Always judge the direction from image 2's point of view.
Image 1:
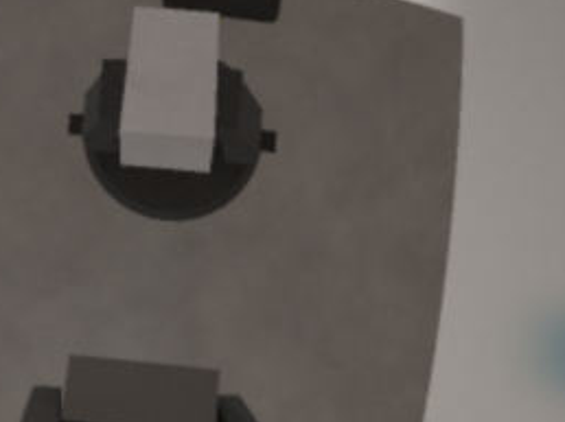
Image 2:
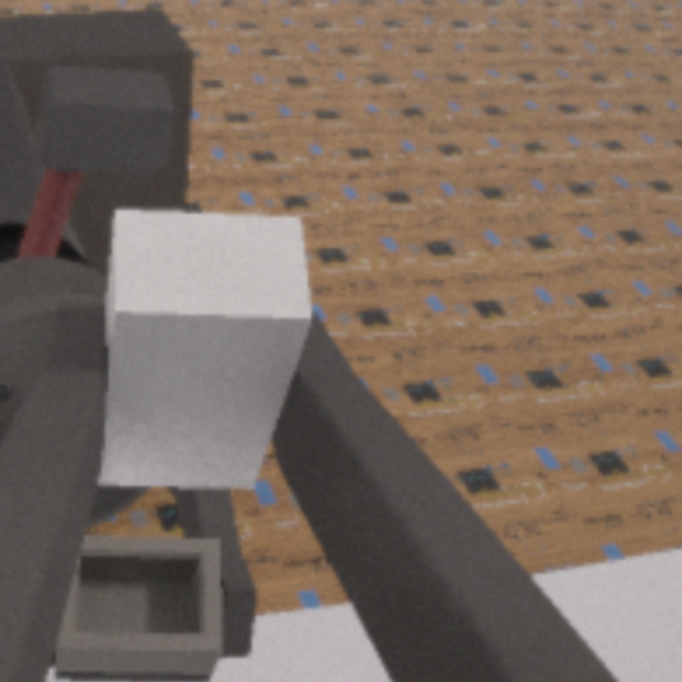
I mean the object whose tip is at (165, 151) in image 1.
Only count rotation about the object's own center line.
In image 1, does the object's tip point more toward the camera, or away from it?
toward
